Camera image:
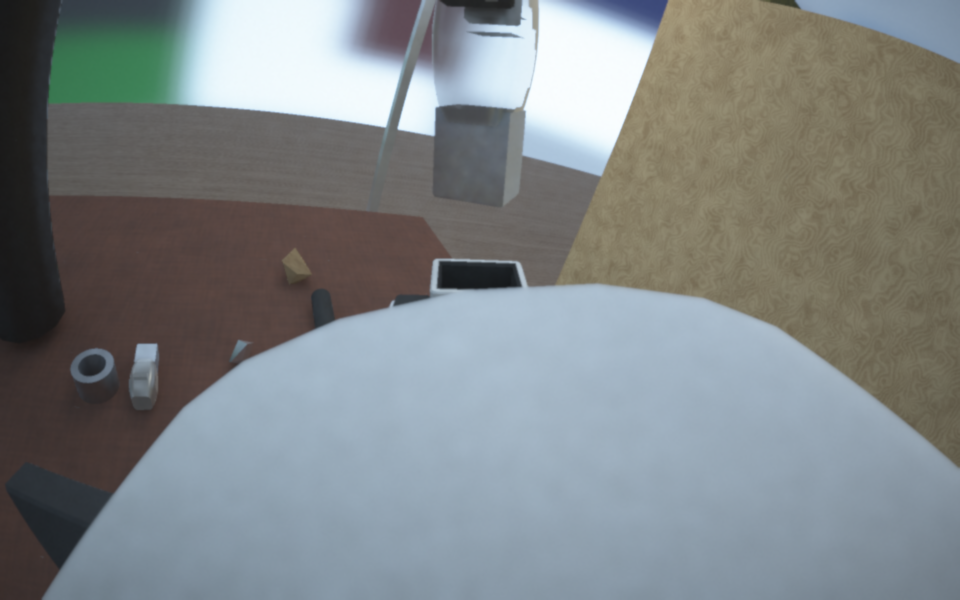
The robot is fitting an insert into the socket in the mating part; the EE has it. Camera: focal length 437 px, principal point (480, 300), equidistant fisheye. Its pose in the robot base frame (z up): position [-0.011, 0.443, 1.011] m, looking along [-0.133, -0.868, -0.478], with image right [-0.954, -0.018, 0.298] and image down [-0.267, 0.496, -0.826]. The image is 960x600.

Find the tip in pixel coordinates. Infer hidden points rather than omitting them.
(476, 195)

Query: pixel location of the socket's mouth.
(478, 275)

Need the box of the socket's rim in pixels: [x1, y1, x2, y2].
[440, 261, 519, 289]

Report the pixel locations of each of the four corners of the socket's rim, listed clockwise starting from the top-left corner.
(441, 261), (512, 264), (519, 289), (440, 287)

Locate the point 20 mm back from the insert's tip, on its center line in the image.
(482, 106)

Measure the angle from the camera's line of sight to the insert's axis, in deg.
74

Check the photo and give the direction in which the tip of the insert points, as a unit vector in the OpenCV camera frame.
[-0.06, 0.87, 0.49]

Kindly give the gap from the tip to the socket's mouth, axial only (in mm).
20.1

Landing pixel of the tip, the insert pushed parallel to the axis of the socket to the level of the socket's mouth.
(471, 276)

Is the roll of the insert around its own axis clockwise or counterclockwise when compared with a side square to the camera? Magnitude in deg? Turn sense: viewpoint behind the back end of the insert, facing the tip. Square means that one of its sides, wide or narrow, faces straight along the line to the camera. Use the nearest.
21° clockwise

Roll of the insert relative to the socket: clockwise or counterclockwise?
clockwise

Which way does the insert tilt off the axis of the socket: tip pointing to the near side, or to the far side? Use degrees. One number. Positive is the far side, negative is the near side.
0

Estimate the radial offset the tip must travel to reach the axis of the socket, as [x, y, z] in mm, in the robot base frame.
[-1.6, -1.0, 0.4]

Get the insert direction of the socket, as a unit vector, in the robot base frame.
[-0.24, 0.00, -0.97]

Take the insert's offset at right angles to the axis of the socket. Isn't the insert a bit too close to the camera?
Yes

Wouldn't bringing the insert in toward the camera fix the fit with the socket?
No
